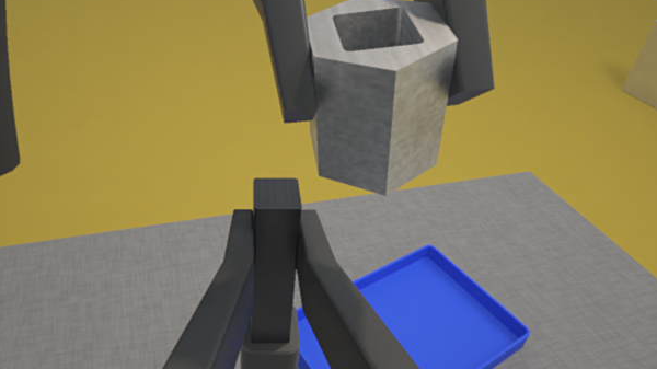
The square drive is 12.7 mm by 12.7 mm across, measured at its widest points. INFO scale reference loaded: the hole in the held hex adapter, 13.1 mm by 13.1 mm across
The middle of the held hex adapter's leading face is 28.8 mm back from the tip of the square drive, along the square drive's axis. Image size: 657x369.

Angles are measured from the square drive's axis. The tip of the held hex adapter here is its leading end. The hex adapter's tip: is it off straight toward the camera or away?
Away, by 8.4°.
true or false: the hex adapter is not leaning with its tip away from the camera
false
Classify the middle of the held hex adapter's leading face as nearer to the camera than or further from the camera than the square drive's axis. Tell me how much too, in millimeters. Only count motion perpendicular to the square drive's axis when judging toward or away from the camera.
Nearer, 16 mm
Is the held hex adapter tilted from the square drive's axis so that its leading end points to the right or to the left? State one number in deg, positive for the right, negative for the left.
5.9
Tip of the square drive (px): (276, 192)
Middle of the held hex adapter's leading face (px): (369, 148)
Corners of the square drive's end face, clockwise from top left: (253, 177), (297, 178), (302, 209), (253, 208)
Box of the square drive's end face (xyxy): [253, 177, 302, 209]
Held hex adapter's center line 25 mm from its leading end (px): (374, 45)
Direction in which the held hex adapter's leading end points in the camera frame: [0.12, 0.79, 0.60]
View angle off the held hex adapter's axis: 46.9°
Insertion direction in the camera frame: [-0.01, 0.86, 0.51]
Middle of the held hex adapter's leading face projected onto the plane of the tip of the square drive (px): (352, 247)
